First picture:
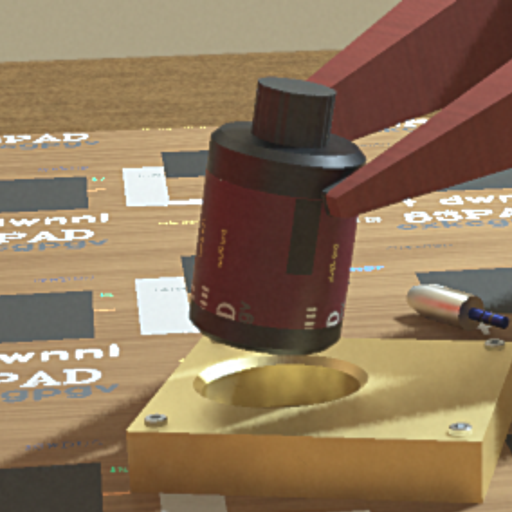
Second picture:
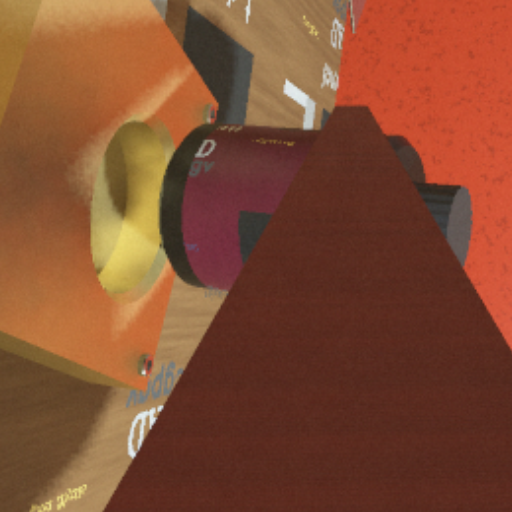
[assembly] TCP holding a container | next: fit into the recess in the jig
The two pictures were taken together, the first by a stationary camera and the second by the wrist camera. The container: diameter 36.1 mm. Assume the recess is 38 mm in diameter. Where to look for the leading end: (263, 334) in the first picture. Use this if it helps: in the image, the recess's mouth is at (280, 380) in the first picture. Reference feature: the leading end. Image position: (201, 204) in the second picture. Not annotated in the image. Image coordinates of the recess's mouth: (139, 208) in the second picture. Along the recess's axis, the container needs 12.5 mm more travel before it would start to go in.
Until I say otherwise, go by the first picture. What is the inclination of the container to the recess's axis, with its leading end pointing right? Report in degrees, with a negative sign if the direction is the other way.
-10

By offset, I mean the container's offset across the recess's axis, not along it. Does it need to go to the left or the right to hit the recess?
right

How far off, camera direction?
3 mm too close to the camera.

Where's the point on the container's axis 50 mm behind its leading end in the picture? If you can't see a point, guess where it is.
(291, 125)

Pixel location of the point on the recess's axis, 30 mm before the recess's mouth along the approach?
(274, 258)

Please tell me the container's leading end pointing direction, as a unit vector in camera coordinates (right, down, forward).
[-0.17, 0.92, 0.34]

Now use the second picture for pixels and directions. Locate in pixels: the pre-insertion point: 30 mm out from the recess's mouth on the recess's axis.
(270, 224)

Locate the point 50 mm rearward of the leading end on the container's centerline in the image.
(416, 227)

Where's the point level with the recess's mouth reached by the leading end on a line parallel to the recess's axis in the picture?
(148, 198)

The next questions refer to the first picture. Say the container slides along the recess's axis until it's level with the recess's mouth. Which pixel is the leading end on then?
(266, 384)

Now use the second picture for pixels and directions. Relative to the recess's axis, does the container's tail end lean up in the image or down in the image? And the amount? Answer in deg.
up, 1 degree

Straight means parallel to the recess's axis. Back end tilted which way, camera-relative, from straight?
Toward the camera.
